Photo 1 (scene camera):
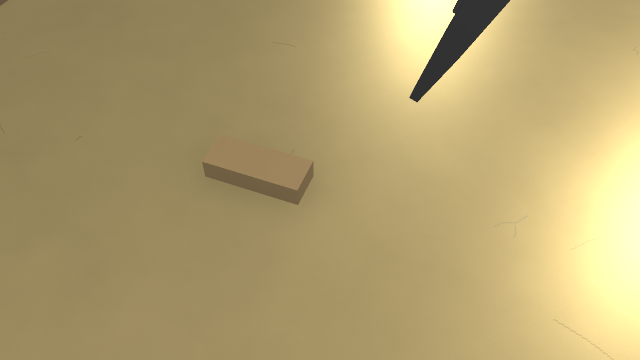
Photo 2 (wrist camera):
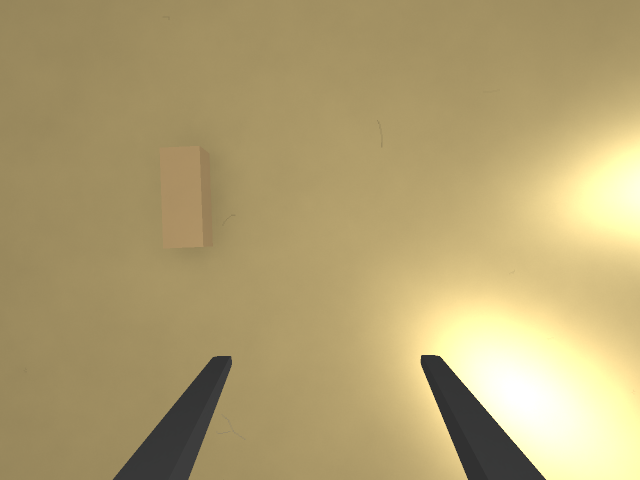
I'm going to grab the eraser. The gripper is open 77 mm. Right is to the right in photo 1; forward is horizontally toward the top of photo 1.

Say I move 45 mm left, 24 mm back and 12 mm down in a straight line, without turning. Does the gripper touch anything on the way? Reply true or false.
false
